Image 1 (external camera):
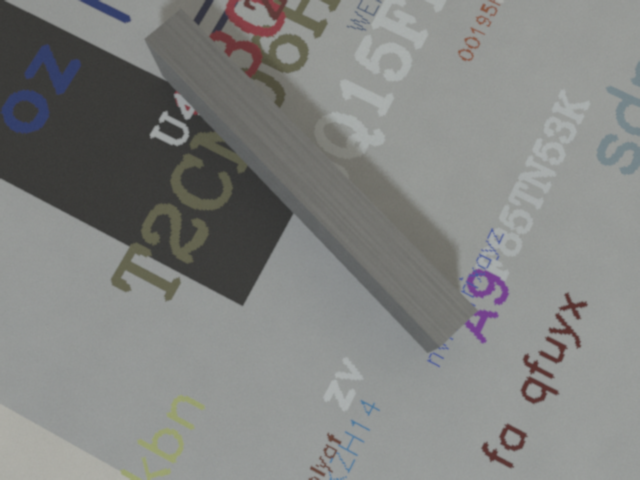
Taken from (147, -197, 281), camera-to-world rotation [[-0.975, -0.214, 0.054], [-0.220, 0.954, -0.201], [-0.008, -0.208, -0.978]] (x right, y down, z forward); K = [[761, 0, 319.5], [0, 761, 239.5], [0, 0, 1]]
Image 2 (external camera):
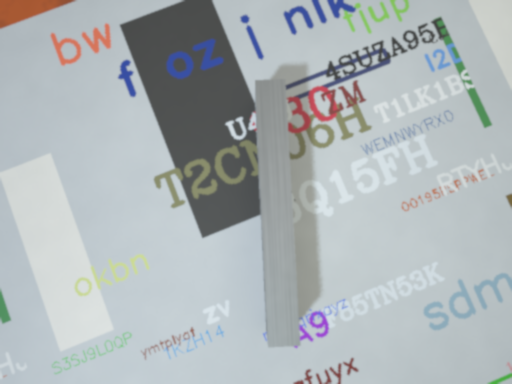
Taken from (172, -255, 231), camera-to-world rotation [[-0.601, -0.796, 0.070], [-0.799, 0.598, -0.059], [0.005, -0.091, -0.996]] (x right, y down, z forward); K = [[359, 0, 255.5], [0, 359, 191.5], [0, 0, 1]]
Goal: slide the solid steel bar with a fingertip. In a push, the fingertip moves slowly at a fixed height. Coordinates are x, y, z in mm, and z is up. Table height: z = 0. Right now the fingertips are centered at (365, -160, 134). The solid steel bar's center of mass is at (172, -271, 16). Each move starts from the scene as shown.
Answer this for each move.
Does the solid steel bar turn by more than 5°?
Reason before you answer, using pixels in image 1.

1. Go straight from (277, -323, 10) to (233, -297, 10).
Center of mass: (305, 182)
Path: (72, 6) to (165, 89)
Looking along the push, its line passes 8 mm right of the center of mass.
The fingertip meets that side 76° from head-on, so it slides along it, and the force ends up near the center of mass.
Answer: No.

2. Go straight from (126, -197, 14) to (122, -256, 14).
Center of mass: (305, 182)
Path: (389, 415) to (433, 253)
Looking along the push, its line passes 51 mm right of the center of mass.
Pushing on the right turns it counterclockwise.
Answer: Yes.

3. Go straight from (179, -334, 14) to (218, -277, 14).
Center of mass: (305, 182)
Path: (323, 24) to (188, 140)
Looking along the push, its line passes 42 mm right of the center of mass.
Pushing on the right turns it counterclockwise.
Answer: Yes.
